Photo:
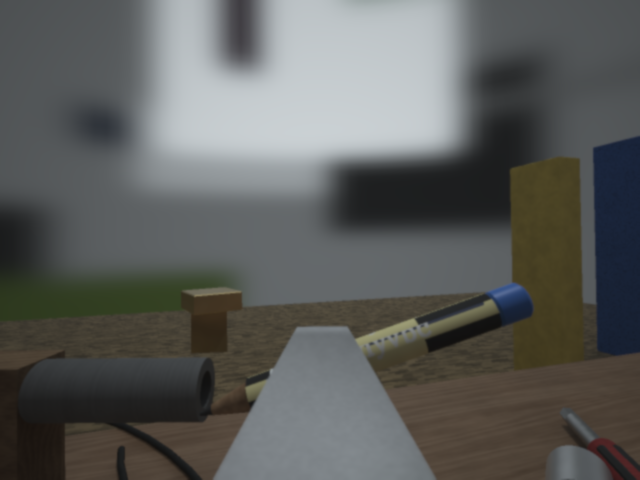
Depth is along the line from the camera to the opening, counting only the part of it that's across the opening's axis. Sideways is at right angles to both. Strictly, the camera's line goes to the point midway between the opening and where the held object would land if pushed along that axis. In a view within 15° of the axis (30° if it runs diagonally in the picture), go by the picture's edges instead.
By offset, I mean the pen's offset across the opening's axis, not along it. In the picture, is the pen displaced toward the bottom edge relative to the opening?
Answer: Yes
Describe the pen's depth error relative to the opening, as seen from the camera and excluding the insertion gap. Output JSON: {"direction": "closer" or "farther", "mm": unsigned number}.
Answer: {"direction": "closer", "mm": 14}
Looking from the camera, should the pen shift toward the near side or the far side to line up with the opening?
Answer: Far side
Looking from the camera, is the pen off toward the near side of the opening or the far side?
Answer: Near side
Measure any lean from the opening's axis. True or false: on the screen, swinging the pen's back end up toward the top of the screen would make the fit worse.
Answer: True
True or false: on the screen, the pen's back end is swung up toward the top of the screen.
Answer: True
